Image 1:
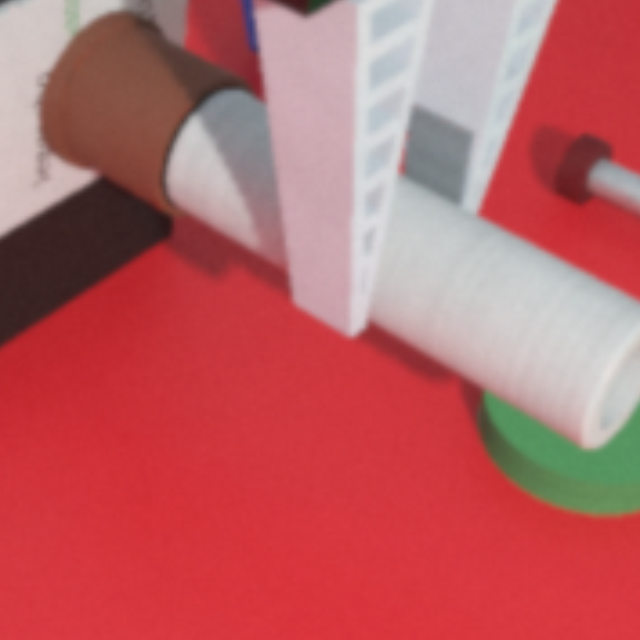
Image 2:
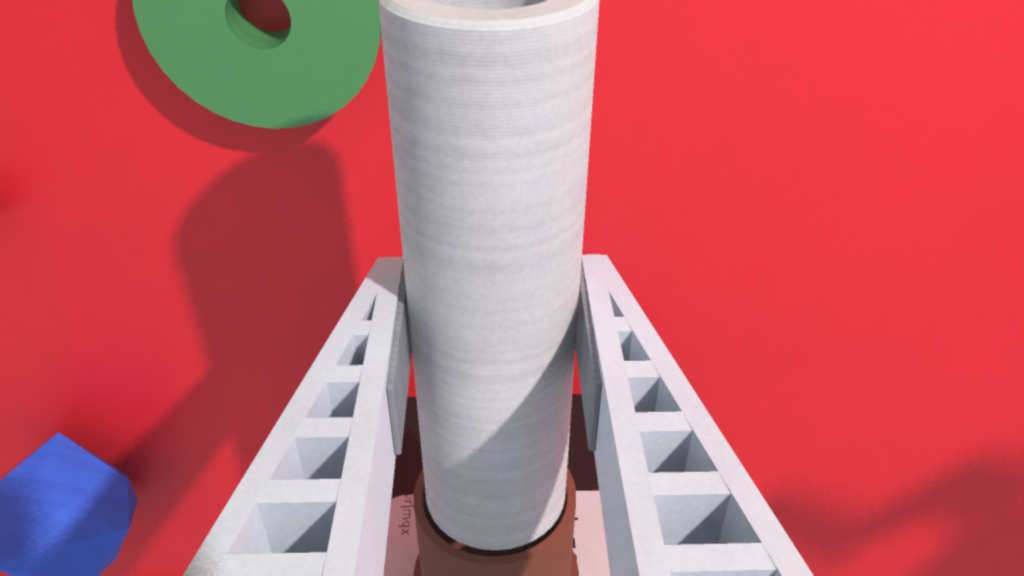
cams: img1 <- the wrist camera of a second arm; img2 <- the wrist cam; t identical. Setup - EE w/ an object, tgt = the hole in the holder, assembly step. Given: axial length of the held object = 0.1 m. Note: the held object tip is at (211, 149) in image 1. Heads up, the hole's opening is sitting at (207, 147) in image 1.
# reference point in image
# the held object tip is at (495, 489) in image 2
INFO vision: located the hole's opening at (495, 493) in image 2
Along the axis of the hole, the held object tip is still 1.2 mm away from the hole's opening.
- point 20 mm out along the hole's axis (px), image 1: (280, 188)
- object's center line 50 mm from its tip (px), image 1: (403, 257)
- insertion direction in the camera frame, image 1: [-0.74, -0.41, 0.53]
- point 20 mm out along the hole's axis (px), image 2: (494, 425)
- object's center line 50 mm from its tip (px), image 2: (493, 294)
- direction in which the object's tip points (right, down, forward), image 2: [0.00, 0.79, 0.61]
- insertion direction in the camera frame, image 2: [0.00, 0.79, 0.61]
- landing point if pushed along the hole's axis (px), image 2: (495, 493)
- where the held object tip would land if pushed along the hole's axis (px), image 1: (207, 147)
